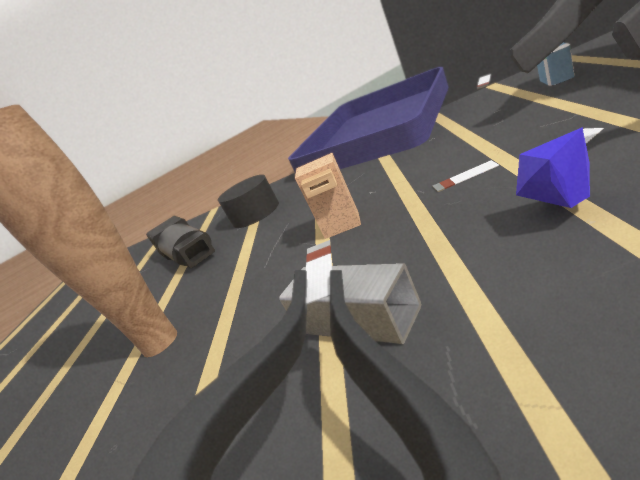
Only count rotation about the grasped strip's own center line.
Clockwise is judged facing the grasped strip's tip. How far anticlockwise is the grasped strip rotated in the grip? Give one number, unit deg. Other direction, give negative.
-24
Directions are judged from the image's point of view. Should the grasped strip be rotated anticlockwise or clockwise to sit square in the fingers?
Clockwise
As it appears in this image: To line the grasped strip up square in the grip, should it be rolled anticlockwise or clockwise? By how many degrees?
24° clockwise
